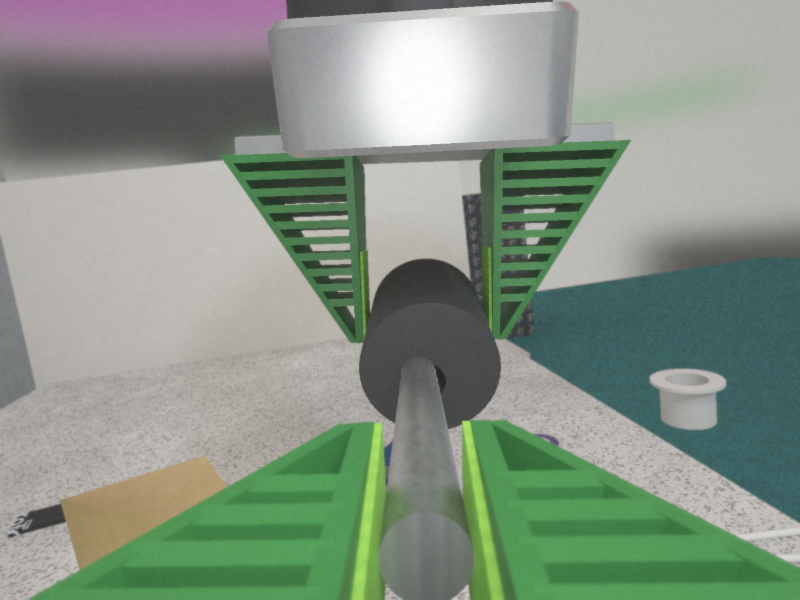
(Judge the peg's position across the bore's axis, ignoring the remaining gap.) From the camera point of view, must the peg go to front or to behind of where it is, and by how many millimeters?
To behind, 3 mm
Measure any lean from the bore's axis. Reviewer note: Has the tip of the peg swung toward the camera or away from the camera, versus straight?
The tip has swung 15° away from the camera.
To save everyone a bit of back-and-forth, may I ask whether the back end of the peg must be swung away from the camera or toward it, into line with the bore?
Away
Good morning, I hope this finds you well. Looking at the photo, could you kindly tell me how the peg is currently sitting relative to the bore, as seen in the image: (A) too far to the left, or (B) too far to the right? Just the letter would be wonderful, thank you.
A
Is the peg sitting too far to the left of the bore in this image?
Yes
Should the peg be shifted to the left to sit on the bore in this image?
No
